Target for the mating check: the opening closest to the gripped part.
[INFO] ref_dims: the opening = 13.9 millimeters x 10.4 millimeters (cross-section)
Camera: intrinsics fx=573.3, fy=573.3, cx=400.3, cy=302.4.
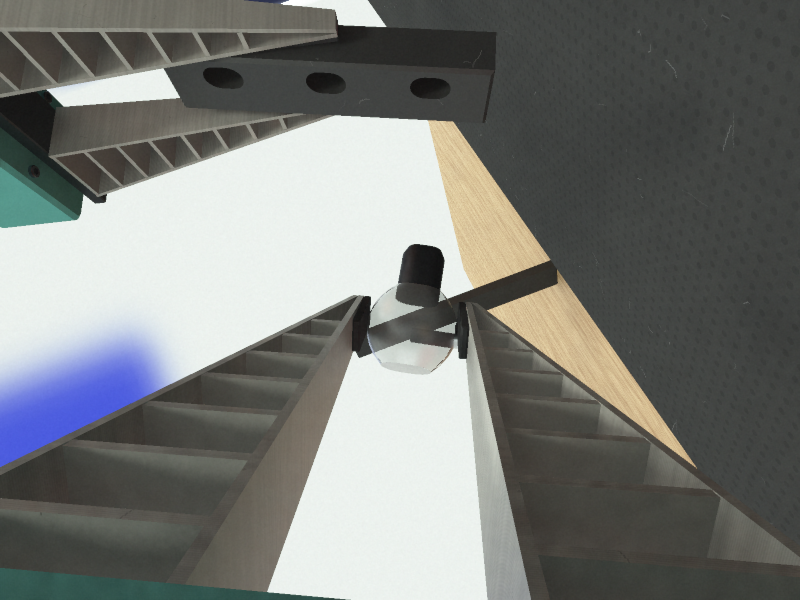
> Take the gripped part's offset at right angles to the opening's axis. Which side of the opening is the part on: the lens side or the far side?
the lens side
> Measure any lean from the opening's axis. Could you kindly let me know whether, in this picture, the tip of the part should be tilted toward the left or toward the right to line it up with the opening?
The tip should be tilted toward the left.
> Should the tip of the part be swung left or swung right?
It should be swung left.
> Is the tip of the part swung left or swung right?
It's swung right.
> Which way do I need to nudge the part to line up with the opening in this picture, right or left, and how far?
Left, 2.0 mm
